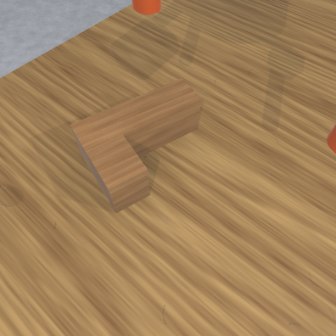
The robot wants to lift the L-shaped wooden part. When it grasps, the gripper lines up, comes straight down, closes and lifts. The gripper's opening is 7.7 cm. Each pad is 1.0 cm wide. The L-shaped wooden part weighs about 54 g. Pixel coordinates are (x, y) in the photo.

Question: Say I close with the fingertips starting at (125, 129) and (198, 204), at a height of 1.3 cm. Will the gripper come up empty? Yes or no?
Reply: Yes
